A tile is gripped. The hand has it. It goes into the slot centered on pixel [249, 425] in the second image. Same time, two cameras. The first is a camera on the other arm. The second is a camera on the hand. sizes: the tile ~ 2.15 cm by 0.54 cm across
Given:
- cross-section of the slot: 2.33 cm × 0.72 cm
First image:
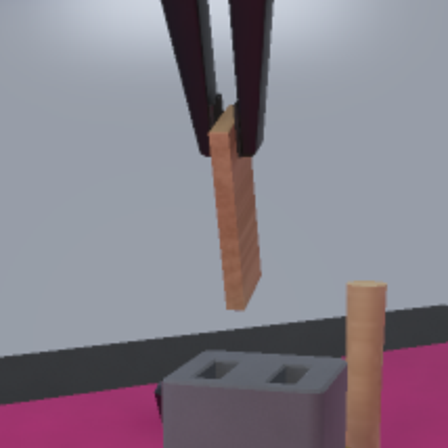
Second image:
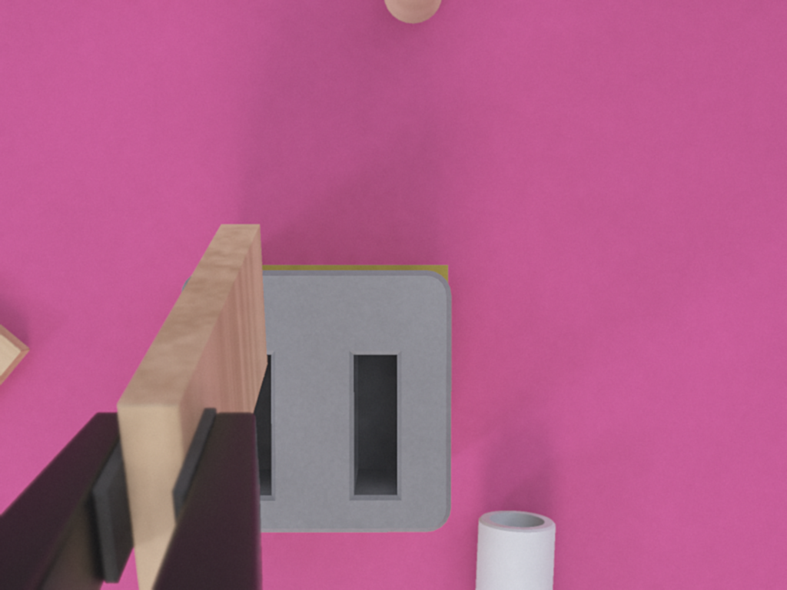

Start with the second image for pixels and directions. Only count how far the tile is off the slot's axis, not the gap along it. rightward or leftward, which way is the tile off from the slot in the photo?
rightward
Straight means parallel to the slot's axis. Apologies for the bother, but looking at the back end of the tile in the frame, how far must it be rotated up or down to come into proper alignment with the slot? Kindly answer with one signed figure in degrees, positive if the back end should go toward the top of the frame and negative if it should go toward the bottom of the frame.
+20°
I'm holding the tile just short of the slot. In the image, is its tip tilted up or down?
Up
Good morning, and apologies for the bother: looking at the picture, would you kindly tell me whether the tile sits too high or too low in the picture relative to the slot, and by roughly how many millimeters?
Too high, by 21.9 mm
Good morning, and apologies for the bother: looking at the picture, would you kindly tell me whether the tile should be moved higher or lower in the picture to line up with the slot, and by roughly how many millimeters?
Lower, by 21.9 mm
